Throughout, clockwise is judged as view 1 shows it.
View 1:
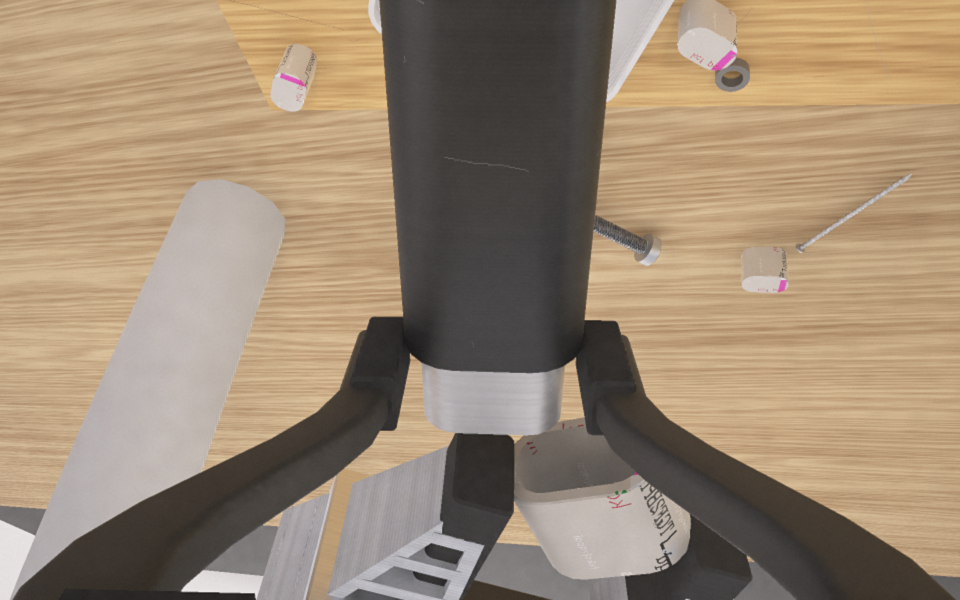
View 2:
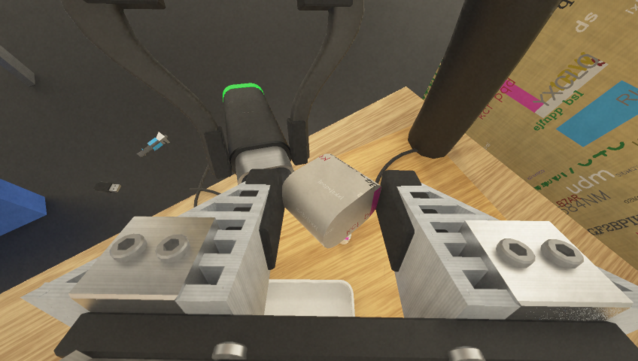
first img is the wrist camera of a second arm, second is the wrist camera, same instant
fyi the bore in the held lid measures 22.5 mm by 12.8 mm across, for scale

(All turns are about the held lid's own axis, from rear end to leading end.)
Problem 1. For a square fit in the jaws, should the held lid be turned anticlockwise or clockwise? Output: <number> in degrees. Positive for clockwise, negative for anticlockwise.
-4
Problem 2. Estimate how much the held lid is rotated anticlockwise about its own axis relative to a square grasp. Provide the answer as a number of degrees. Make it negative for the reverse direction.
-4
